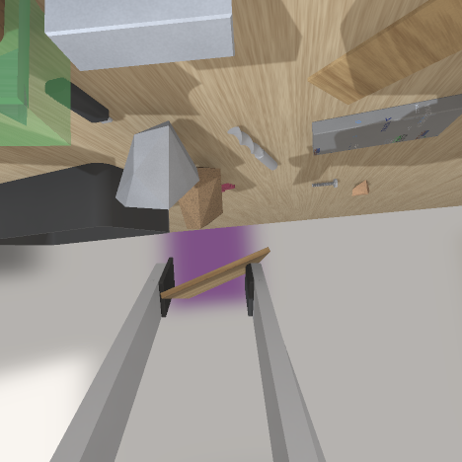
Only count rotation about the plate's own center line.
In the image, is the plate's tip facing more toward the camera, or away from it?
Away
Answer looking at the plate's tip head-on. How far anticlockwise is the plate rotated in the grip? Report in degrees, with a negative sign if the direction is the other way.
-23
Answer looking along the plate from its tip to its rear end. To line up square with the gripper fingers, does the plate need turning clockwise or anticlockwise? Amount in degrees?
23° anticlockwise
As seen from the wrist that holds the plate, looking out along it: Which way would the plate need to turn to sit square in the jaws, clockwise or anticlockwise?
Clockwise
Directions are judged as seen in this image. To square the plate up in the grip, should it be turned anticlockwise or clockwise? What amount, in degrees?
23° clockwise
